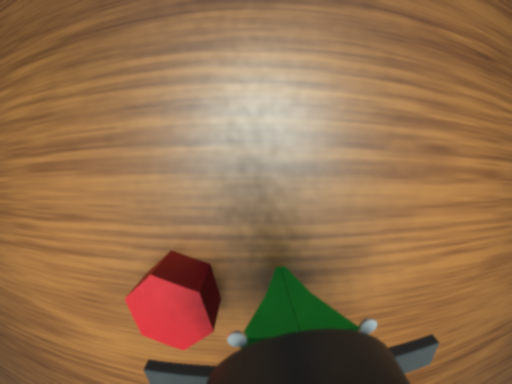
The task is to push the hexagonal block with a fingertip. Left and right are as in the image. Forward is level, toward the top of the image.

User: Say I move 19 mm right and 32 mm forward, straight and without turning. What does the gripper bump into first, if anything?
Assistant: Nothing

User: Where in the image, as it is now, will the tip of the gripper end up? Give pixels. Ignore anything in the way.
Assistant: (318, 218)

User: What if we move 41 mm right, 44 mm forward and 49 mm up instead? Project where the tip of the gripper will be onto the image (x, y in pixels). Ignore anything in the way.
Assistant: (409, 220)
